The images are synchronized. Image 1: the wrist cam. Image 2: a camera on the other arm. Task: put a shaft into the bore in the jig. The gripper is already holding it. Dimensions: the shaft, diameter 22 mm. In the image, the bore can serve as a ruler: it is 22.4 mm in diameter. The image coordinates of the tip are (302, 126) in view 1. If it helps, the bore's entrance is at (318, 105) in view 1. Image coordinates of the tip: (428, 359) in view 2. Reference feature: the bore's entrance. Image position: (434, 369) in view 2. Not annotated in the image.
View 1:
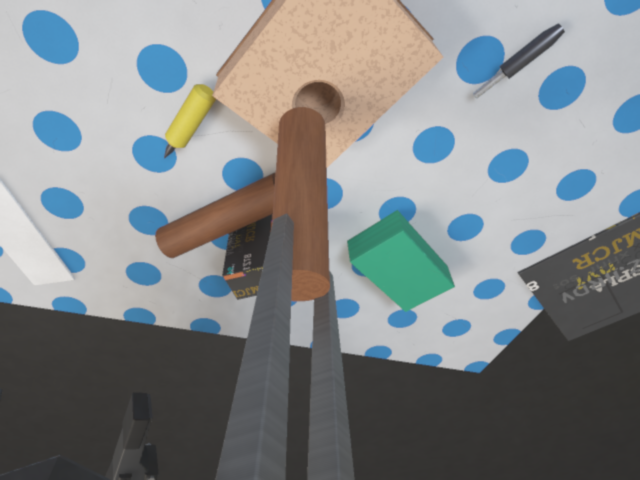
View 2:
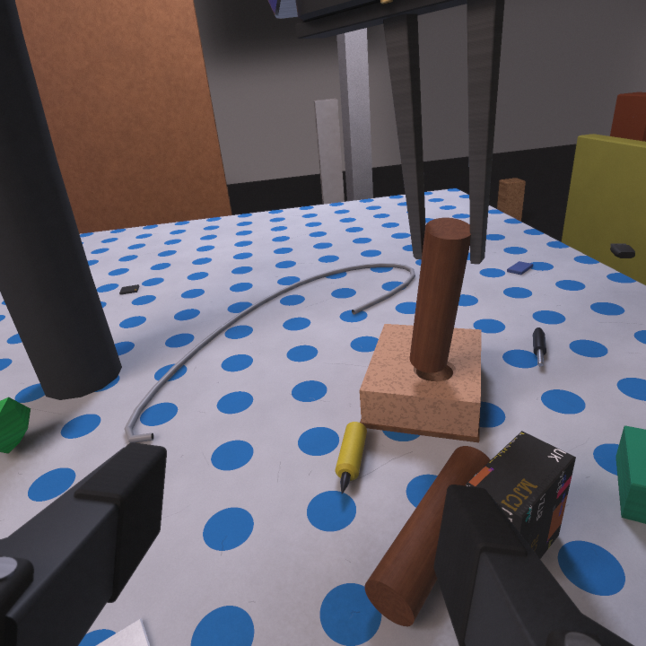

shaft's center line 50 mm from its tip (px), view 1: (300, 207)
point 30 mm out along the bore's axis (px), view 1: (321, 136)
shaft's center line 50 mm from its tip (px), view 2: (439, 290)
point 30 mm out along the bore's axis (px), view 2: (435, 326)
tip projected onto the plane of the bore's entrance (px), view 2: (427, 376)
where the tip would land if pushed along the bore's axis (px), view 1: (301, 114)

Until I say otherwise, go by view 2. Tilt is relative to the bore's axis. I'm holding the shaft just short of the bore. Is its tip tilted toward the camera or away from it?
Away from the camera.

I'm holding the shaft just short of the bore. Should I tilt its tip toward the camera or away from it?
Toward the camera.

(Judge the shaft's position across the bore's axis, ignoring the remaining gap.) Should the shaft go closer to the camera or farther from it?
Farther

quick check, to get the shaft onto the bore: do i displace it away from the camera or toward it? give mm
away from the camera, 8 mm
